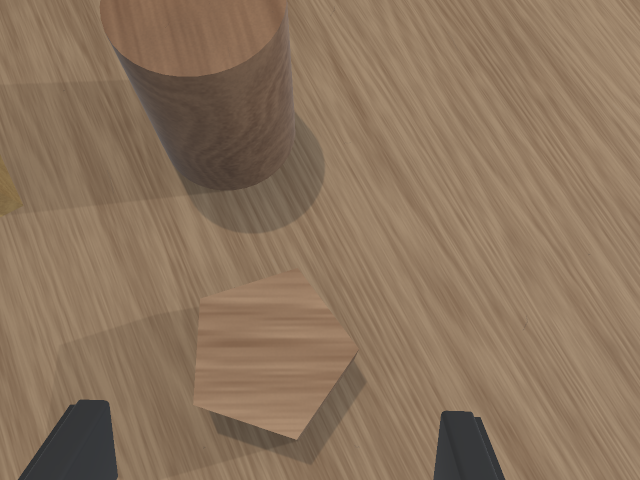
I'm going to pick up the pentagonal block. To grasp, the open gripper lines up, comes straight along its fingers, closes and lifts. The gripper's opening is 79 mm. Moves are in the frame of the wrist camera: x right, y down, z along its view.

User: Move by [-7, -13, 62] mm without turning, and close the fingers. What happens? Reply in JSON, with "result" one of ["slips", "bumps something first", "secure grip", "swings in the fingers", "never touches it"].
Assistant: {"result": "secure grip"}

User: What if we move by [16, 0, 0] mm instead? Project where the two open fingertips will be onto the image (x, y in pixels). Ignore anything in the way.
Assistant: [177, 439] and [499, 449]

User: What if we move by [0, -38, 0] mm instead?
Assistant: [113, 284] and [436, 293]

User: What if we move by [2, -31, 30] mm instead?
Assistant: [158, 300] and [422, 308]

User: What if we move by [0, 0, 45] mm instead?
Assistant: [164, 391] and [407, 398]

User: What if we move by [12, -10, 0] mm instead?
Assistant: [164, 399] and [485, 409]

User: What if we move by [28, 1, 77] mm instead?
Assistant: [262, 372] and [469, 378]
